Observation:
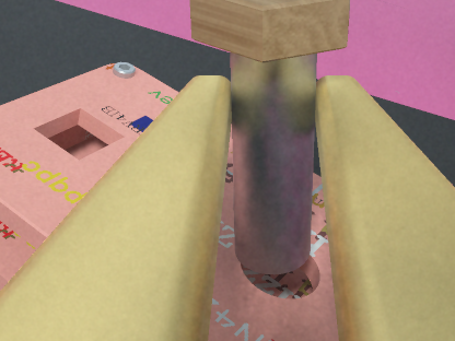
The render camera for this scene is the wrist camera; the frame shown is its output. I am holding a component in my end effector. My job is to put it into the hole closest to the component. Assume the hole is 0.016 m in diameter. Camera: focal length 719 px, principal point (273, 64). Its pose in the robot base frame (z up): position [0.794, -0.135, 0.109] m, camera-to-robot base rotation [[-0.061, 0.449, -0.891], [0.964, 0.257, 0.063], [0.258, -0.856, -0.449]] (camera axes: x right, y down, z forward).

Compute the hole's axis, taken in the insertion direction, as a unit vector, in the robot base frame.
[0.00, 0.00, -1.00]

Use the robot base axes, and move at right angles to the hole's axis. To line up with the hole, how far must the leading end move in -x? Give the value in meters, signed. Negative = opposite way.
0.0014

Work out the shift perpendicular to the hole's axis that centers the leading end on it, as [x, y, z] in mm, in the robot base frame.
[-1.4, 2.8, 0.0]

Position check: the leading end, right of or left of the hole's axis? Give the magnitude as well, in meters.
0.0025 m left

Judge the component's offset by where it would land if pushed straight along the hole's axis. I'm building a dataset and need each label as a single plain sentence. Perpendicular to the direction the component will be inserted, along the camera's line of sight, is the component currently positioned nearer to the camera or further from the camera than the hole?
It is positioned nearer to the camera.

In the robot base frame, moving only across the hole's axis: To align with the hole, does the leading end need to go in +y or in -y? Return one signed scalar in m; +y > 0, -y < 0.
0.0028

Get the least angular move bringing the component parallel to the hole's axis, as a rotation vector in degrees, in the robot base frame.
[-15, 1, 0]

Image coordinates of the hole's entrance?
(280, 266)

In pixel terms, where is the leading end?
(272, 248)

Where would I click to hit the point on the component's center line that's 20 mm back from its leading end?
(273, 158)

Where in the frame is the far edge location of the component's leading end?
(280, 225)

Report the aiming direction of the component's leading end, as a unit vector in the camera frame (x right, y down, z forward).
[-0.01, 0.90, 0.43]

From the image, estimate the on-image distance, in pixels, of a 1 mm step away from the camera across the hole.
3.6

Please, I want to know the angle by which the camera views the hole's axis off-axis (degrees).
48.6

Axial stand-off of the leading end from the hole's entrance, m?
0.0051 m

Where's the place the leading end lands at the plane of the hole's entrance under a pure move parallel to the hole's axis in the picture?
(265, 268)
